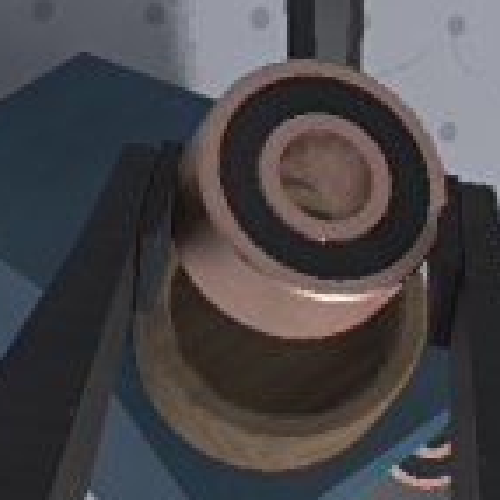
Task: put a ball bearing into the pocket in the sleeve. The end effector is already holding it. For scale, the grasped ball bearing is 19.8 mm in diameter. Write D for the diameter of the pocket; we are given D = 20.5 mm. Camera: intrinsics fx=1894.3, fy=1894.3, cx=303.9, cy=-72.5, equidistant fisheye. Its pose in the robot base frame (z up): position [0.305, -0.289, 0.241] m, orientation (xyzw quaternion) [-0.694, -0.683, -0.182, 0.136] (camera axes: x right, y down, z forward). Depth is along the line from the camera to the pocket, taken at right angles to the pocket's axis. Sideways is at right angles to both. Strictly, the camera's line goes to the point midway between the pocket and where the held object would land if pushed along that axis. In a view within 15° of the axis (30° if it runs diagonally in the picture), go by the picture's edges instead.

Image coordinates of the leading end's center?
[289, 219]

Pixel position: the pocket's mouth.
[286, 301]

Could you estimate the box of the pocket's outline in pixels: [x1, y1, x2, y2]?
[170, 192, 400, 413]

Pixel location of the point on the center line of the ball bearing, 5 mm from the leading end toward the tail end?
[309, 195]

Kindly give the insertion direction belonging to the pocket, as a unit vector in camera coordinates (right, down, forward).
[-0.13, 0.45, 0.88]

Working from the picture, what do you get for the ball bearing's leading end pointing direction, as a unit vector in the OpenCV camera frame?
[-0.32, 0.50, 0.80]

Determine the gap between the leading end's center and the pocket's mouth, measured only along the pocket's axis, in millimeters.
19.2 mm

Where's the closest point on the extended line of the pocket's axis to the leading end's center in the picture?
[316, 236]

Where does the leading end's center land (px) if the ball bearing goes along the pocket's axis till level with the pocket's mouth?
[261, 286]

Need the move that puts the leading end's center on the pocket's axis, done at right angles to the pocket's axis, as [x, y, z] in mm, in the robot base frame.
[1.3, 1.8, 1.3]

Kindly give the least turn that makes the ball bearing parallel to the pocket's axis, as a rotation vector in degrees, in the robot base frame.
[10, 2, 7]

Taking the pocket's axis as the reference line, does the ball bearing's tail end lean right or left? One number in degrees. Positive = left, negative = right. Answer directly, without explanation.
-8

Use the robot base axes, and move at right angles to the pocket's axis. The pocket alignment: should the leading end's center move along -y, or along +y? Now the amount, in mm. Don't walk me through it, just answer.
+y, 1.8 mm

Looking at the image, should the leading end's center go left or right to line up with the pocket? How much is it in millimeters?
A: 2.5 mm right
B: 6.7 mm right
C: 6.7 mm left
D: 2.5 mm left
A

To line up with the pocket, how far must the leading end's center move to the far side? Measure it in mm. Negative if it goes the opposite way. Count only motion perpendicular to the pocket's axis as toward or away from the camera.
-0.4

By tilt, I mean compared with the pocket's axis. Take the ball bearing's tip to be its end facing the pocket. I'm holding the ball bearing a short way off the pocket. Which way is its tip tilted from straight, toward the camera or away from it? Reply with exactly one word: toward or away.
toward

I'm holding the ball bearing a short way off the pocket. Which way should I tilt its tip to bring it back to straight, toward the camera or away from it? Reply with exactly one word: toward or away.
away

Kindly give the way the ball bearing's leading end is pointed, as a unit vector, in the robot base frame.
[0.56, 0.05, -0.83]
